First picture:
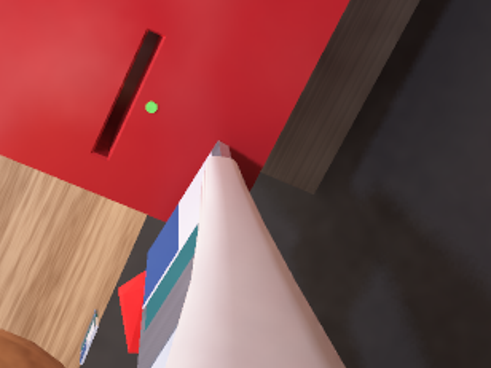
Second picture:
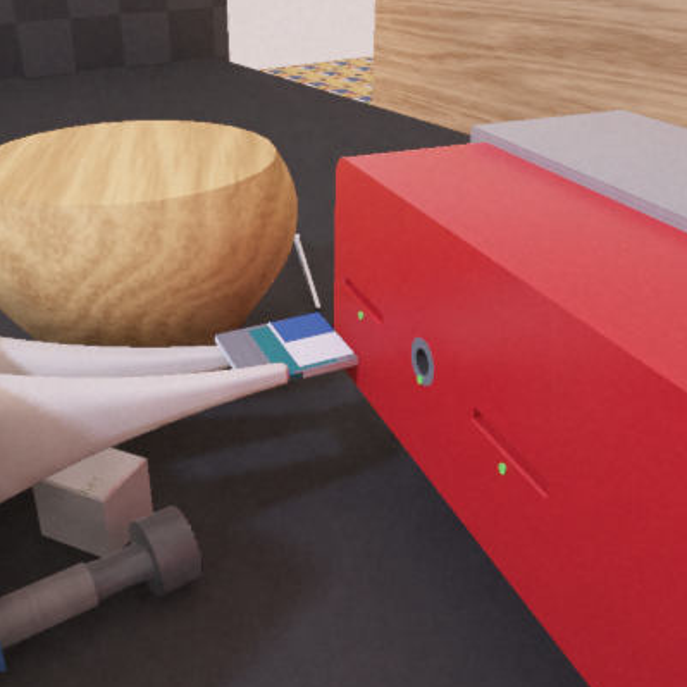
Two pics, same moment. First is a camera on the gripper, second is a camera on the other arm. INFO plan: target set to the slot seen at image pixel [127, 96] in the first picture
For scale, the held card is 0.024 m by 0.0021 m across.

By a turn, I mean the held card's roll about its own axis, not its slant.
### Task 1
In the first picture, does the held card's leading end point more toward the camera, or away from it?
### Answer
Away

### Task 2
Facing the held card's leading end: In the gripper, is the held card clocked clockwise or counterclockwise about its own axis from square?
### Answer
Counterclockwise
